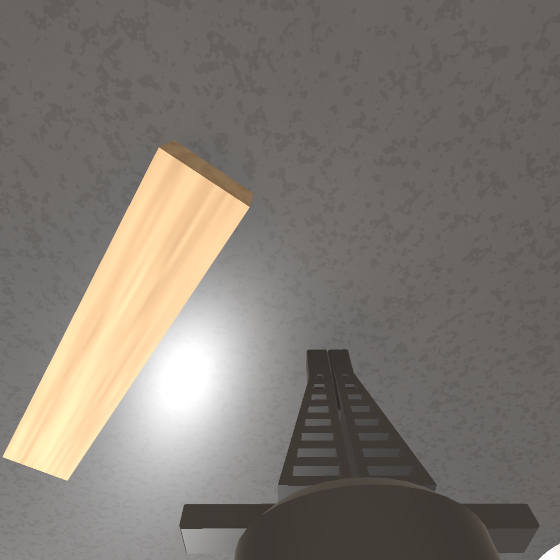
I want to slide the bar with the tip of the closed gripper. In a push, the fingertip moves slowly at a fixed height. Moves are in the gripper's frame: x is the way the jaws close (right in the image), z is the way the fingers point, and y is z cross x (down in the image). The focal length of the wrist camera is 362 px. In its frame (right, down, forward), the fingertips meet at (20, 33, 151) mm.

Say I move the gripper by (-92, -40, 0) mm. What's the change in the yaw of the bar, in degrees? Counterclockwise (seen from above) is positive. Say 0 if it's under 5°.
31

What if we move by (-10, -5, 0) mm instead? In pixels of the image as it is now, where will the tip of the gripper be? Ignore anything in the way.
(303, 350)

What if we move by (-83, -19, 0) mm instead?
(118, 323)

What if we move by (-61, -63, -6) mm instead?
(150, 222)

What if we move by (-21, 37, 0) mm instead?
(278, 421)

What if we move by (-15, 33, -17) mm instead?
(290, 446)
